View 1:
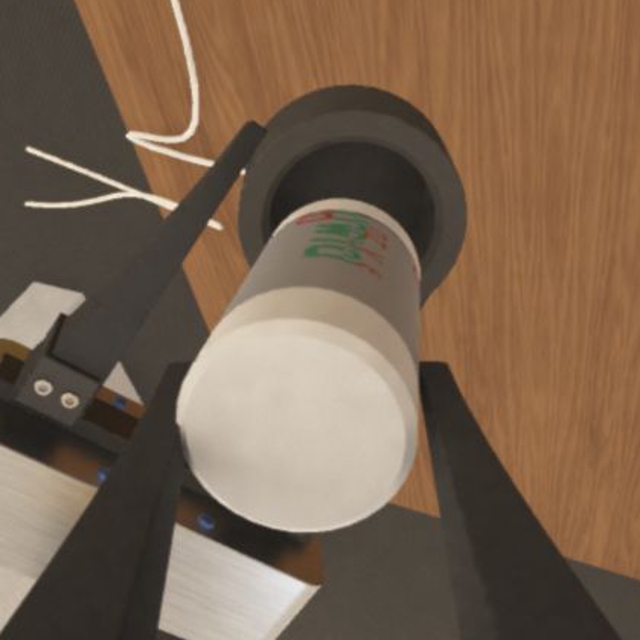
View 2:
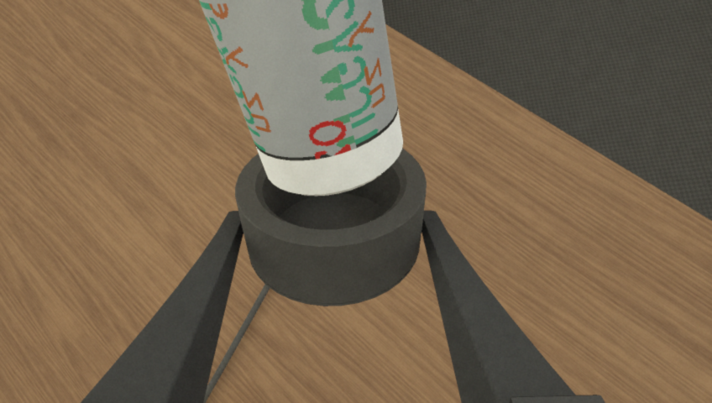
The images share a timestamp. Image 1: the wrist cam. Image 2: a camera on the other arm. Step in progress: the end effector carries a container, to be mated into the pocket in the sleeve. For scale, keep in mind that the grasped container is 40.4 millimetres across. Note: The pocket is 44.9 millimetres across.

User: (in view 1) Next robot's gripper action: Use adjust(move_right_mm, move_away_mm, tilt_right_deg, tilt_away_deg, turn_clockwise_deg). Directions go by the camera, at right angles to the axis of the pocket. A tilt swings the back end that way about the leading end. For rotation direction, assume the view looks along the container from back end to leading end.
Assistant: adjust(4.2, -7.1, 7, 8, 0)
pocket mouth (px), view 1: [352, 225]
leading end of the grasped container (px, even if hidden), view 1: [341, 274]
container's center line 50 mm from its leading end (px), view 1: [318, 353]
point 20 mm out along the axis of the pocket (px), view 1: [356, 258]
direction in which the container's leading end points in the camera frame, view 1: [0.09, -0.39, 0.92]
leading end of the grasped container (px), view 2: [334, 156]
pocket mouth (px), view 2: [331, 178]
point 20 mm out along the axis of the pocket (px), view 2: [328, 124]
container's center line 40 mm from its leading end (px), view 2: [297, 16]
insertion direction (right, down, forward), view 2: [0.01, 0.77, 0.63]
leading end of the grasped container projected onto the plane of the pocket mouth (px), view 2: [336, 193]
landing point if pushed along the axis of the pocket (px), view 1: [339, 251]

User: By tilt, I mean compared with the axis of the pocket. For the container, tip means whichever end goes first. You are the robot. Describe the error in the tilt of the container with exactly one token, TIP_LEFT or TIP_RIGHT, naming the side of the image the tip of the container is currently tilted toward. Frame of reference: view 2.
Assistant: TIP_RIGHT

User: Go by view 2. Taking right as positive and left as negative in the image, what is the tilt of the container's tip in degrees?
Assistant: 11°

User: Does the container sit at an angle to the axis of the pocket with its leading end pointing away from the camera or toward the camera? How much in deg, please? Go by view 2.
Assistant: toward, 2°
